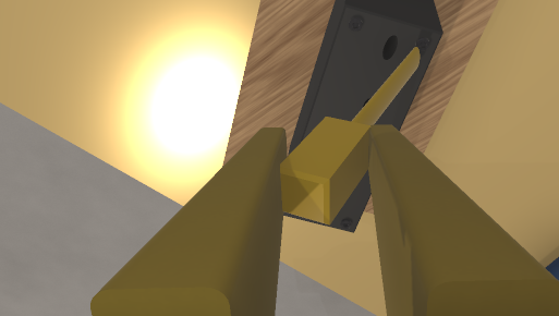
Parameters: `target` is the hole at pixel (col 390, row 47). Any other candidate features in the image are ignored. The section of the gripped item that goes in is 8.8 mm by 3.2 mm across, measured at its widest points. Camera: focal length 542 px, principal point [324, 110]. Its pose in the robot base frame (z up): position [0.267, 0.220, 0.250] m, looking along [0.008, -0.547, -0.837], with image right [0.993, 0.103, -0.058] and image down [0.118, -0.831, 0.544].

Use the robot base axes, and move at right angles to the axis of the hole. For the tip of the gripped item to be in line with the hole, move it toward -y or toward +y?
+y

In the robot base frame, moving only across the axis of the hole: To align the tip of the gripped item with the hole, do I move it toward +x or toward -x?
-x

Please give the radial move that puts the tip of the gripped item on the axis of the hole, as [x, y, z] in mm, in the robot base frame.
[-9.1, 1.3, 0.0]

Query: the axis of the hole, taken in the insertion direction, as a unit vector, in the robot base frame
[0.00, 0.00, -1.00]

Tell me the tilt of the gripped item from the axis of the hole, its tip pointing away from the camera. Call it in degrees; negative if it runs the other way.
+9

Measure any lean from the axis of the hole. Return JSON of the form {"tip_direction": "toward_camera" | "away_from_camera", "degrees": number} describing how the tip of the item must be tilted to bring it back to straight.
{"tip_direction": "toward_camera", "degrees": 9}

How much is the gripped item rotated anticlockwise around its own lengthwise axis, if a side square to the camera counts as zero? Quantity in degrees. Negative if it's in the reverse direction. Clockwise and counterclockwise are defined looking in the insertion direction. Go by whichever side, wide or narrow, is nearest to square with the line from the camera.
+32

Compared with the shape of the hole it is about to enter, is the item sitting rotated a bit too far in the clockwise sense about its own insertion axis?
No

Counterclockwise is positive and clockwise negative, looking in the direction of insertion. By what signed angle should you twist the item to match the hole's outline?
-18°

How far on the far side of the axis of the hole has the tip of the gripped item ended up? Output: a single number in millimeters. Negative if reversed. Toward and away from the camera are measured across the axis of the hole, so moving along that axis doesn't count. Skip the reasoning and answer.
+4

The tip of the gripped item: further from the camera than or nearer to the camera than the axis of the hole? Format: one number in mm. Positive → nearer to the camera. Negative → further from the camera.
-4

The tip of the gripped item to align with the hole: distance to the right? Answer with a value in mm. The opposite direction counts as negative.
-8

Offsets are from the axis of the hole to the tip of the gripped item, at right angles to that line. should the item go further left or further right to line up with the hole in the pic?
further left

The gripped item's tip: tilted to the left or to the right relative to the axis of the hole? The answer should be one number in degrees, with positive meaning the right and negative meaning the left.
+20

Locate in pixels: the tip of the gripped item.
[415, 58]

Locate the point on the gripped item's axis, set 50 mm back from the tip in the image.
[364, 121]

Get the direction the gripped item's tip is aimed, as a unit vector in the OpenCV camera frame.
[0.42, -0.42, 0.80]

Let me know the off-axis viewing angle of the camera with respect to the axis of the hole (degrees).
27°

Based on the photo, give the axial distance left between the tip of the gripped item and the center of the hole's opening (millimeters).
3 mm

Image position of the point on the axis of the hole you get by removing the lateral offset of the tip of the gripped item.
[390, 51]

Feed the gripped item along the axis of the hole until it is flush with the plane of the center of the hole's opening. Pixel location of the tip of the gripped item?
[414, 54]

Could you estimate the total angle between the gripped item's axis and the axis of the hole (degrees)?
22°
